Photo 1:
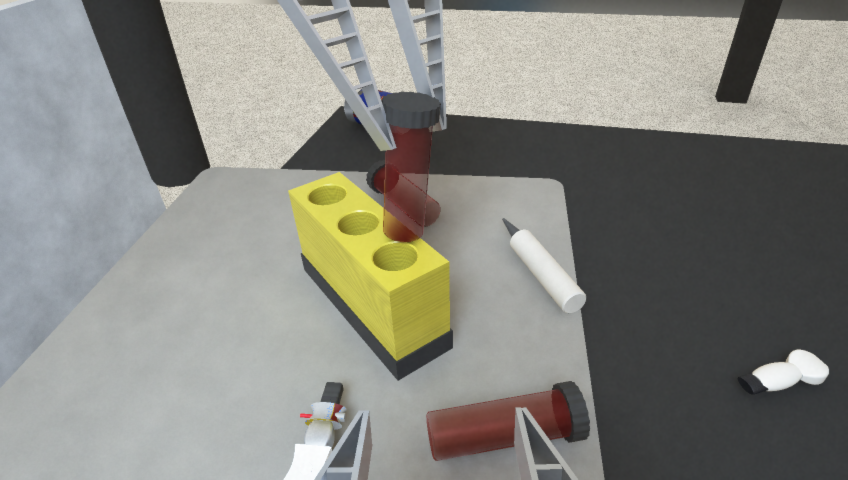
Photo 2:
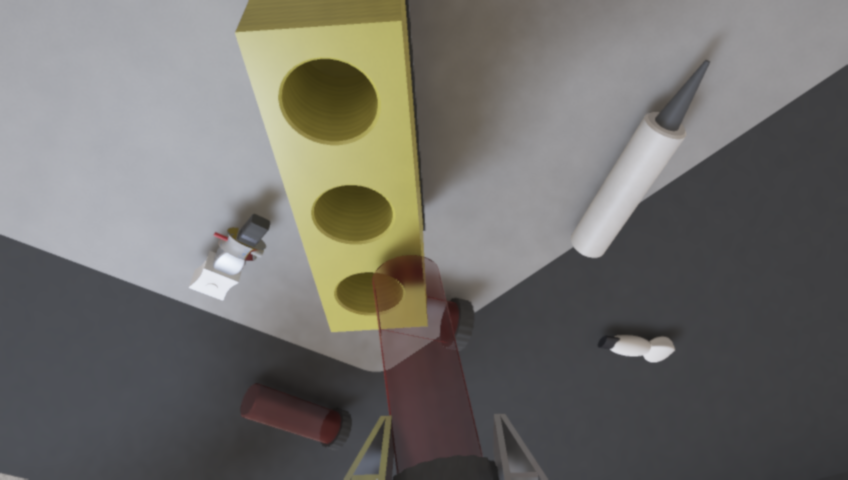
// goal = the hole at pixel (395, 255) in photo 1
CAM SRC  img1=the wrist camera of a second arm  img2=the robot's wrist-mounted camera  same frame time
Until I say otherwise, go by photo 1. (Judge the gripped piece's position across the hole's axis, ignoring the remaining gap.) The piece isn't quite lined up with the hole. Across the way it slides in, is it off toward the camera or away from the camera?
away

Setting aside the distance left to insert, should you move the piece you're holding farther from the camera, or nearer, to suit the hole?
Nearer

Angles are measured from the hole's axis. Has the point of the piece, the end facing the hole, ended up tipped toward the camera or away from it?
Toward the camera

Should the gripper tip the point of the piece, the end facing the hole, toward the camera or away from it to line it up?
Away from it

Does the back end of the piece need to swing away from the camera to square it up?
No

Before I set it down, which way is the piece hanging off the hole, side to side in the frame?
Right

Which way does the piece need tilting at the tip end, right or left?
Right
